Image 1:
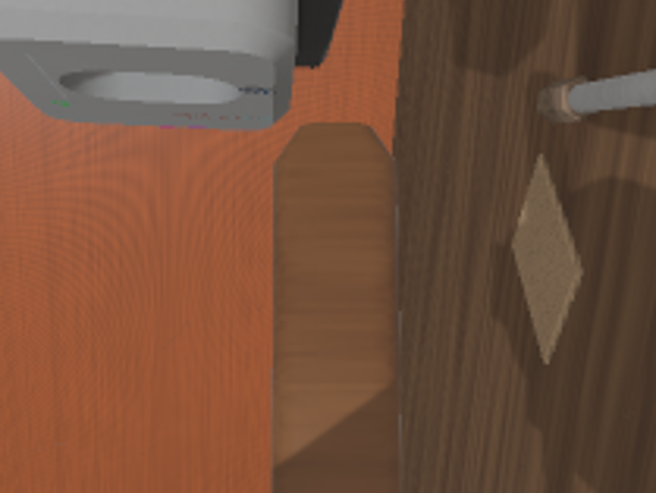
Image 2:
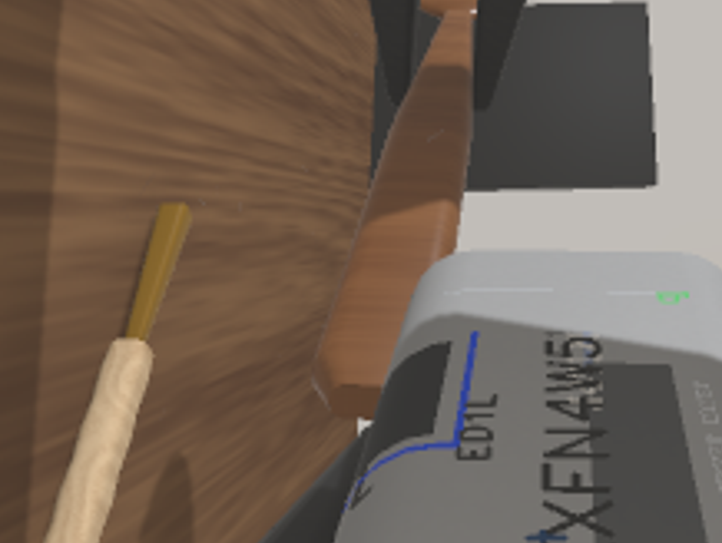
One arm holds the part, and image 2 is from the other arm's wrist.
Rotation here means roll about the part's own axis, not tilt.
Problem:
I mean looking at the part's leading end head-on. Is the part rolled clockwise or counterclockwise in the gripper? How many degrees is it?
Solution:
0°
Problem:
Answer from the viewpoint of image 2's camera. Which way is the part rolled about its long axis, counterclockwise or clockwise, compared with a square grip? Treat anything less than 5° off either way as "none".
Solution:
none
